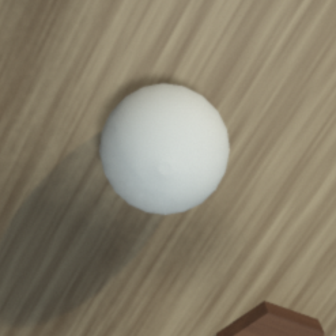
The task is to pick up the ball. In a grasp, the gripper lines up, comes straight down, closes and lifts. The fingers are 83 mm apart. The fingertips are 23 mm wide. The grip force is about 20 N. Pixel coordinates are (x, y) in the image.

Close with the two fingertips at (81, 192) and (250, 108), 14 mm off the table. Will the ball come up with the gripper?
Yes
